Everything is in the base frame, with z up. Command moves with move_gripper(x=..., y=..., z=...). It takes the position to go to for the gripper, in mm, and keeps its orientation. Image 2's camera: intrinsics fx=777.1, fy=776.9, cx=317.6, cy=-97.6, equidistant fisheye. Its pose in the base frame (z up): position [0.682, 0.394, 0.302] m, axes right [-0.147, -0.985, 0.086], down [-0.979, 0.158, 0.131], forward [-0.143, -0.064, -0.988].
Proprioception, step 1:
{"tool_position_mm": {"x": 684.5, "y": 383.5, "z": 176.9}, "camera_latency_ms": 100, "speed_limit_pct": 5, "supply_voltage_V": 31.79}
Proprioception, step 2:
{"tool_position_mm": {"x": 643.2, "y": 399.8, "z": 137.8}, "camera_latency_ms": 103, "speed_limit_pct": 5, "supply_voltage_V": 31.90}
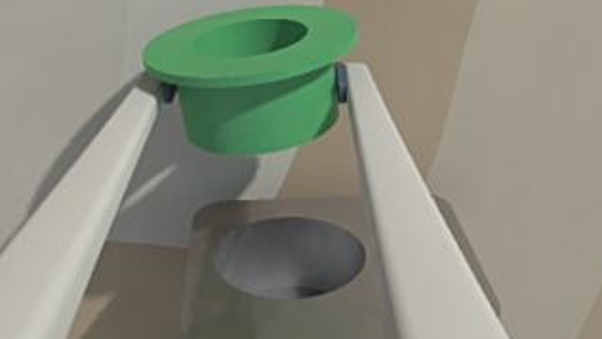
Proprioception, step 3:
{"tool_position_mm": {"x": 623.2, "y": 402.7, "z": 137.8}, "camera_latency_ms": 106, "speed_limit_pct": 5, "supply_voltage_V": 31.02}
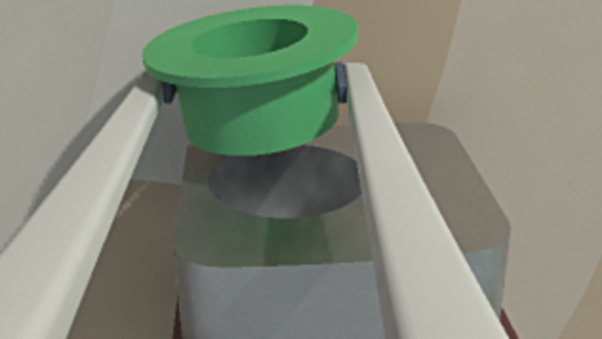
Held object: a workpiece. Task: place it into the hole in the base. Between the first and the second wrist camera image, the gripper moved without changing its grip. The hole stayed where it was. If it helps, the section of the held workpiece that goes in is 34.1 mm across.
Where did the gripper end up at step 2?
{"x": 643.2, "y": 399.8, "z": 137.8}
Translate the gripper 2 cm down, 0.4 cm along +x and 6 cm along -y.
move_gripper(x=627.2, y=342.7, z=117.8)
